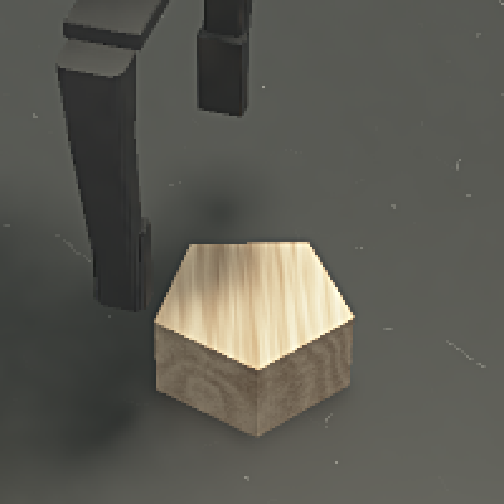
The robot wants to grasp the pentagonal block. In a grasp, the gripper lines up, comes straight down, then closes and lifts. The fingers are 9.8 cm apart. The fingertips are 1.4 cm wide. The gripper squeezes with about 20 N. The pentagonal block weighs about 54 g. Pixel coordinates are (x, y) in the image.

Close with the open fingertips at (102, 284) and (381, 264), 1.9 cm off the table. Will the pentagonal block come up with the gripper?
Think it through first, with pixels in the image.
Way in: clear.
The fingers overlap it by 1.2 cm from their tips.
Width at the pads: 4.6 cm
Once gripped, the pads press on it about 20° from head-on.
Weight: about 54 g
Center of mass: (252, 332), 2.5 cm horizontally from the middle of where it's gripped
The pads can hold that.
Answer: Yes.
